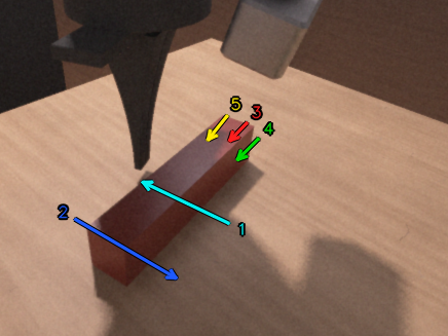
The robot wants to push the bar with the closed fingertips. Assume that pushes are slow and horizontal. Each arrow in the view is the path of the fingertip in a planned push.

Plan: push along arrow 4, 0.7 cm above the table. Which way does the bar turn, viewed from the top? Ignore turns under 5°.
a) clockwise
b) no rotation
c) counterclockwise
b
